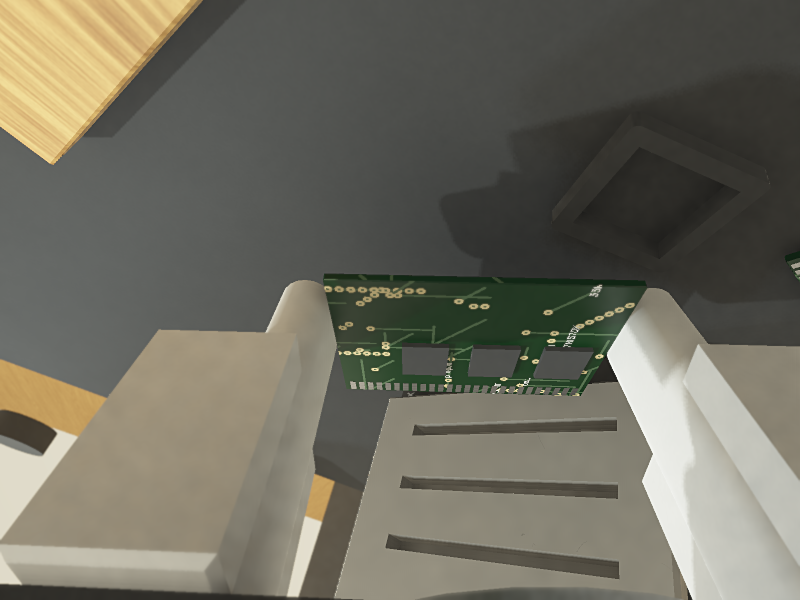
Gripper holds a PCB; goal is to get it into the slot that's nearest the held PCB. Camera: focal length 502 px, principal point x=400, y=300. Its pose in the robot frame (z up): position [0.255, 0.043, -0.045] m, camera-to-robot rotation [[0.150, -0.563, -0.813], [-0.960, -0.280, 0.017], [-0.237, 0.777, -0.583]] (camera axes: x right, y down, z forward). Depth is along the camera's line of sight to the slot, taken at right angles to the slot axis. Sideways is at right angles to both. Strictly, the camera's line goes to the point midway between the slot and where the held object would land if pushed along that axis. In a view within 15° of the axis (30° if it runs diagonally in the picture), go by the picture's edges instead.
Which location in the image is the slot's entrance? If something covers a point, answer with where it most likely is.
x=502, y=427
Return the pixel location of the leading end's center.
x=462, y=389
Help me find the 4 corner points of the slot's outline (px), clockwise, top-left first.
x=414, y=424, x=616, y=416, x=616, y=430, x=412, y=435
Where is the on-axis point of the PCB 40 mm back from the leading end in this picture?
x=482, y=281
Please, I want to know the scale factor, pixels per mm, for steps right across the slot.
3.9
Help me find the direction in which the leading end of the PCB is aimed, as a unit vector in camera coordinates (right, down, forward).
[0.01, 0.60, 0.80]
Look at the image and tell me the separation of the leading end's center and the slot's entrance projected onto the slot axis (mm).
21.2 mm
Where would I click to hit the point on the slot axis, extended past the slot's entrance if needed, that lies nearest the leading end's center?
x=465, y=385
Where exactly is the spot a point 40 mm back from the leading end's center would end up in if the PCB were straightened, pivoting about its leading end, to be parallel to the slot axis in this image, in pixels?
x=363, y=281
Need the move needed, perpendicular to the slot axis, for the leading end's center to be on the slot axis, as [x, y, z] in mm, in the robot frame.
[0.4, -0.5, -1.1]
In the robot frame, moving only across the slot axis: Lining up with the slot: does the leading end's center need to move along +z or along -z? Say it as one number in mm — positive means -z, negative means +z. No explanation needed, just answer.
+1.1
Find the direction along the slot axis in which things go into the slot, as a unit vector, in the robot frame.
[-0.74, -0.67, 0.00]
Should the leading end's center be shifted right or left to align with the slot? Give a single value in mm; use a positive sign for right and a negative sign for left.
+1.2
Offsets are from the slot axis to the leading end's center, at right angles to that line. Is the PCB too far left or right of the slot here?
left
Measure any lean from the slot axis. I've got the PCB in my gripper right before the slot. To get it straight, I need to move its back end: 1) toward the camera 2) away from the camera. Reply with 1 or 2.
2
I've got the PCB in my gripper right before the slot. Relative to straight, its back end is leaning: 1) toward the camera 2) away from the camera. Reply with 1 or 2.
1
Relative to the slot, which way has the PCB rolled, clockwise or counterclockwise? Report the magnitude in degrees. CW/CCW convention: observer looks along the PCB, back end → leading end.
counterclockwise, 11°
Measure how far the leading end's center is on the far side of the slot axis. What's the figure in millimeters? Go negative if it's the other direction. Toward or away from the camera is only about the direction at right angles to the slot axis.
-0.3
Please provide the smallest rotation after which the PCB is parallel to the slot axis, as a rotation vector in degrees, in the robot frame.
[0, 0, 32]
